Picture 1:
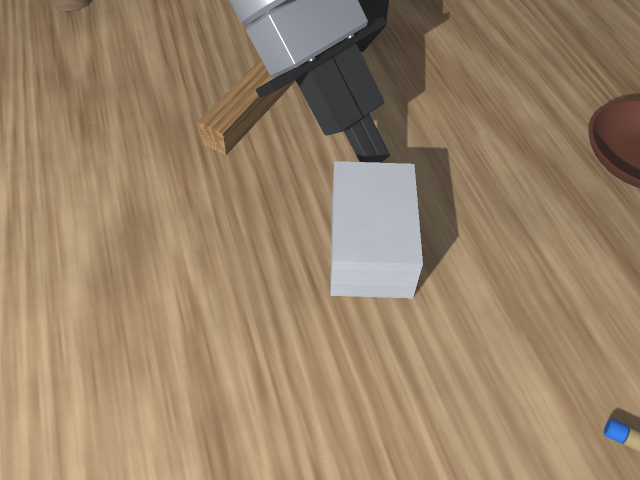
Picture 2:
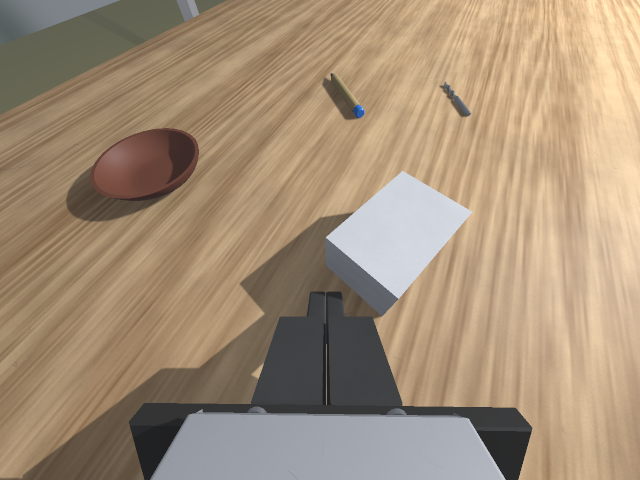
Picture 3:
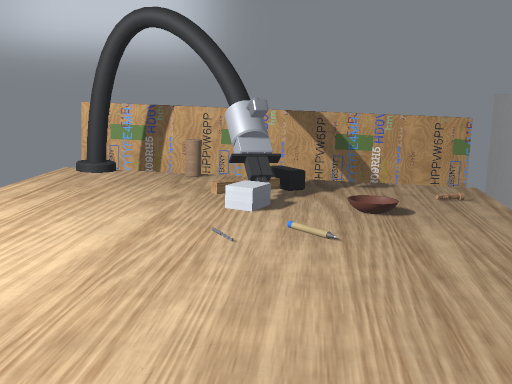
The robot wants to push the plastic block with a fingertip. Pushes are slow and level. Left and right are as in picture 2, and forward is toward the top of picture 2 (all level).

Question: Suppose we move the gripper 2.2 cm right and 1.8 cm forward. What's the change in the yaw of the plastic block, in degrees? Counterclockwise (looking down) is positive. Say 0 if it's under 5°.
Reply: 0
